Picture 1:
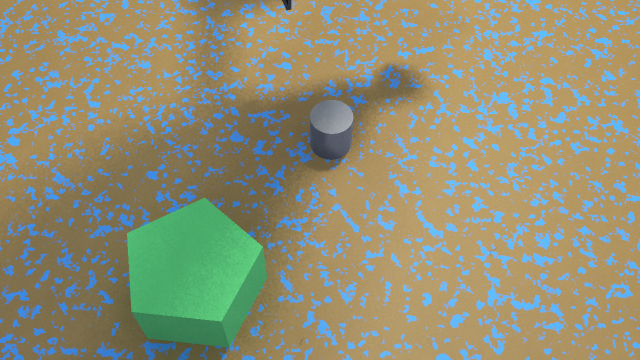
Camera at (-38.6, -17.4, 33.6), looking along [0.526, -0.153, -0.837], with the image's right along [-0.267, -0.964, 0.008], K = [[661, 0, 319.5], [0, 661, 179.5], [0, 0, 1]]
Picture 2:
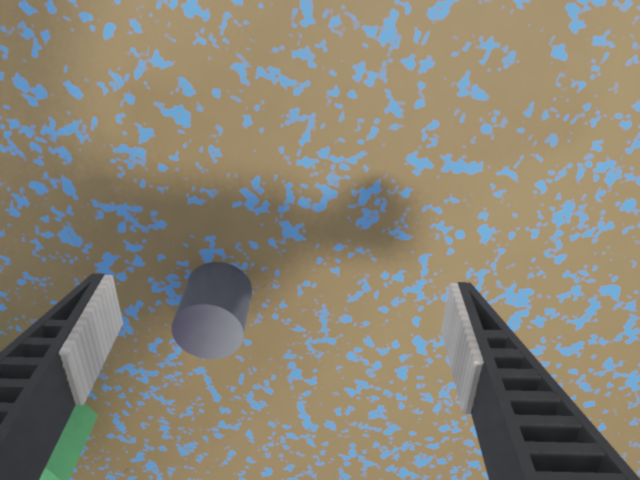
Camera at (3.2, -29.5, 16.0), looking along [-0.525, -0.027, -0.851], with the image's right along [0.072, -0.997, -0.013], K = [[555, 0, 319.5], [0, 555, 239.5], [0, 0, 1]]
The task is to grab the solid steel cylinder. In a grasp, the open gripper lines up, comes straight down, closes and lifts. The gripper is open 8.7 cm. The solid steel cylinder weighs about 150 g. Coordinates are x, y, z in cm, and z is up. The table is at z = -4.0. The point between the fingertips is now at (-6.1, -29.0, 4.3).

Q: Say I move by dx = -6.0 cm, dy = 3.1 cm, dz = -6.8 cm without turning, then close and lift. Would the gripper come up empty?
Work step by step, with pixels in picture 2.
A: Open fingertips: (113, 308) and (317, 312)
Their height above the table: 1.5 cm
Way in: clear.
The fingers overlap it by 1.5 cm from their tips.
Width at the pads: 2.8 cm
Once gripped, the pads press on it head-on.
Weight: about 150 g
Center of mass: (214, 309), 0.1 cm horizontally from the middle of where it's gripped
The pads can hold that.
Answer: No

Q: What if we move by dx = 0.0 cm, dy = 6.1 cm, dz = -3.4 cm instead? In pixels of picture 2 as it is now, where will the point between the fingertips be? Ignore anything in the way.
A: (97, 223)

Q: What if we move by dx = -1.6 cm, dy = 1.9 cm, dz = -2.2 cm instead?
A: (223, 296)

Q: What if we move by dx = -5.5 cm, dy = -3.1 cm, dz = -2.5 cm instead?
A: (367, 385)

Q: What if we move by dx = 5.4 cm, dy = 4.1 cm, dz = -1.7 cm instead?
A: (125, 70)

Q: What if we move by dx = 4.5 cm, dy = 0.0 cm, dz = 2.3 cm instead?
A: (281, 192)

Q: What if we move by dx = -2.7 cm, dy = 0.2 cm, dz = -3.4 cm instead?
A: (281, 301)

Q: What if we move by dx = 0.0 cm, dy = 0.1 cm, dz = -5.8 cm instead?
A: (289, 201)
